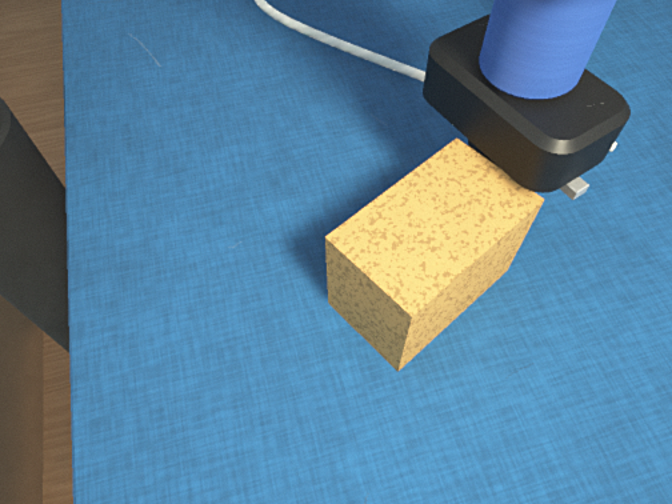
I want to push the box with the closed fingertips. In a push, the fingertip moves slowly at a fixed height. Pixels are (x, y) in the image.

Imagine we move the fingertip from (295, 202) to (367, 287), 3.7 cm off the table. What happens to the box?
It slides, and turns counterclockwise by about 35° (seen from above).
